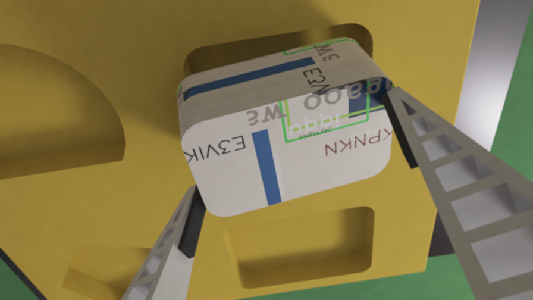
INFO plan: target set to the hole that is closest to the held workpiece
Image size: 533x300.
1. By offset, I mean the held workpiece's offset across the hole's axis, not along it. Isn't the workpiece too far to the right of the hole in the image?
No
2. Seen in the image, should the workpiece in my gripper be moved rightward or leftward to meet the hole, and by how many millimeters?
Rightward, 3.1 mm
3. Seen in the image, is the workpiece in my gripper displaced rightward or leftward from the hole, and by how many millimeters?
Leftward, 3.1 mm
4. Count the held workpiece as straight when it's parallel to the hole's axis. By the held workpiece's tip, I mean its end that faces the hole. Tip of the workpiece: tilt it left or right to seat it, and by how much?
Right by 8°
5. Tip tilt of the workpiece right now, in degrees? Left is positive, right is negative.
+8°
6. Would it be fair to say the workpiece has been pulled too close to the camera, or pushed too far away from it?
pushed
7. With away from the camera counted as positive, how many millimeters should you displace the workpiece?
-2.0 mm
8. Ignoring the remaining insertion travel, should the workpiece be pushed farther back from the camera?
No.
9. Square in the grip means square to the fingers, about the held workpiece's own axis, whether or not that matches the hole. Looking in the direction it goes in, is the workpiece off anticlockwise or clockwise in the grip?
clockwise
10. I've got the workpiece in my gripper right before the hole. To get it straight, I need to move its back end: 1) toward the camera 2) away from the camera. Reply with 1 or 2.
1
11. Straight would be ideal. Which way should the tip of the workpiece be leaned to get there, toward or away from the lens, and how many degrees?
Away from the lens, 4°
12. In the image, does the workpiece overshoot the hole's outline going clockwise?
No.
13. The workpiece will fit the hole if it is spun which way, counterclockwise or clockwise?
clockwise
